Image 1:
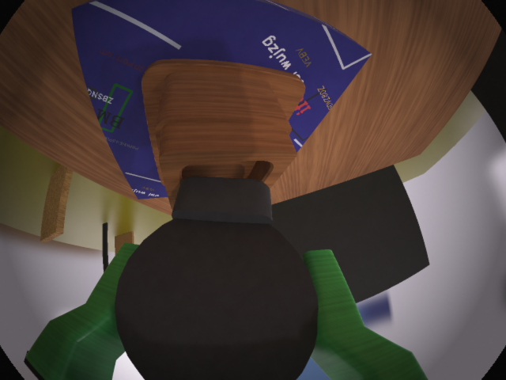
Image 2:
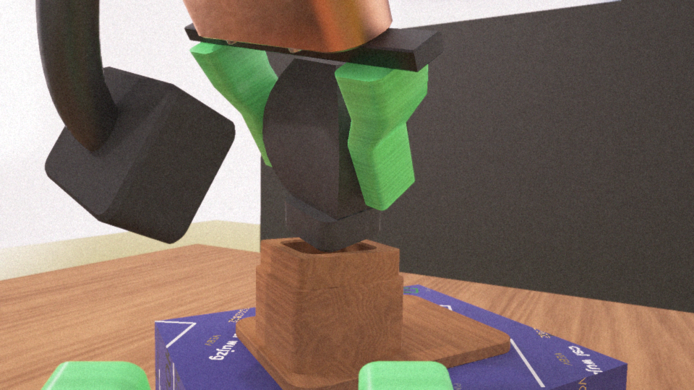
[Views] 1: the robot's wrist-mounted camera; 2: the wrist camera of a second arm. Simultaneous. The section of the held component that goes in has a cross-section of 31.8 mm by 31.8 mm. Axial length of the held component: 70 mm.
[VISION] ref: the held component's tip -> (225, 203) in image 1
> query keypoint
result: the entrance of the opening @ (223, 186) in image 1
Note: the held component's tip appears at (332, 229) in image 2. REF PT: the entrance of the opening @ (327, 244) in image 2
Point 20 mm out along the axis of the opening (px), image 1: (233, 235)
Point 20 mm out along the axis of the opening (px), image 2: (328, 197)
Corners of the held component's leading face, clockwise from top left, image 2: (283, 227), (338, 209), (383, 232), (326, 255)
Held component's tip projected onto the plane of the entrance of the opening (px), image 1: (223, 188)
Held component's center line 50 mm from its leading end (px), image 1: (216, 340)
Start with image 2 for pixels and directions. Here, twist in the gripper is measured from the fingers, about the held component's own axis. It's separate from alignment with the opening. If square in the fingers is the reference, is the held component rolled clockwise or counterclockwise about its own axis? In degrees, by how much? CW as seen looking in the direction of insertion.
Clockwise, 5 deg
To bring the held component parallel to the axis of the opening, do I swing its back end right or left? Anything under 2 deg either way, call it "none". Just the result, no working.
none
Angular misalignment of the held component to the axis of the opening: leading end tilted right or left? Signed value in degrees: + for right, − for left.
1
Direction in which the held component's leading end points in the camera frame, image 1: [0.00, -0.79, 0.61]
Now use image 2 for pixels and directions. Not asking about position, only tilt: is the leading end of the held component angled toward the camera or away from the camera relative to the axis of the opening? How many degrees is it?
Away, 19 deg
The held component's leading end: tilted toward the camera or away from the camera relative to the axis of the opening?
Away
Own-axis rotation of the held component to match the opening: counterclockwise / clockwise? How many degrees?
Clockwise, 11 deg
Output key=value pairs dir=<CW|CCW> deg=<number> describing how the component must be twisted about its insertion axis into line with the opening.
dir=CW deg=11
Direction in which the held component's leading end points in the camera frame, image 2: [-0.01, 0.92, 0.39]
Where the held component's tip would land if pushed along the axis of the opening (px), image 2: (332, 244)
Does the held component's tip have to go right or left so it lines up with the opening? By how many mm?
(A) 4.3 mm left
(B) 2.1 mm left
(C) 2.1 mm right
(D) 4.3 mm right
B
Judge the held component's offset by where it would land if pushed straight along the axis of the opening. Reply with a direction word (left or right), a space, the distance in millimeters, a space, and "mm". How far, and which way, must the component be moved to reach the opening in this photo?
left 2.1 mm
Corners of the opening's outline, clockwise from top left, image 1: (181, 165), (276, 162), (250, 198), (184, 204)
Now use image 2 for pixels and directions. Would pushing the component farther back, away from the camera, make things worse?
Yes
